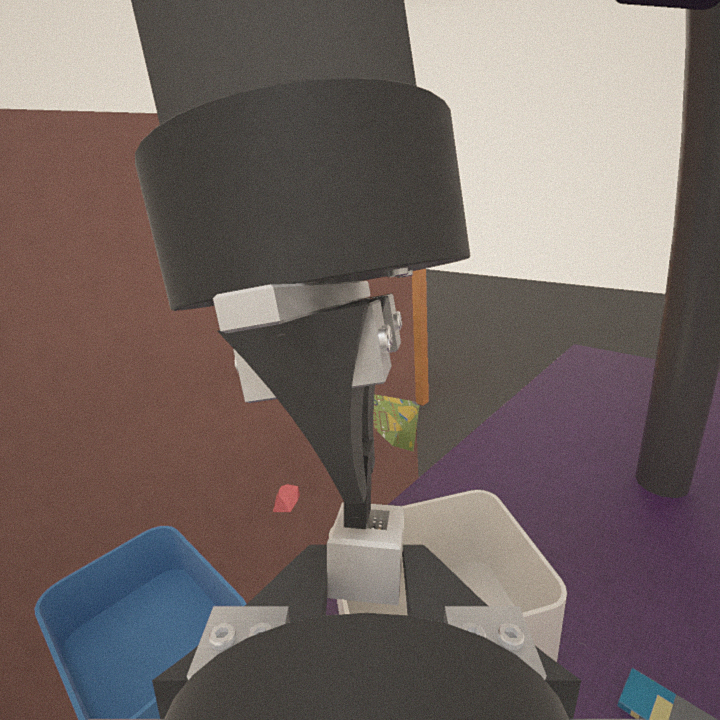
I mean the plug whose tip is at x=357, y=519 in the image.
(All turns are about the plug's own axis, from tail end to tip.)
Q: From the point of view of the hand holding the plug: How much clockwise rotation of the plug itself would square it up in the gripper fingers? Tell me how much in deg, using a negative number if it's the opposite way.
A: 0
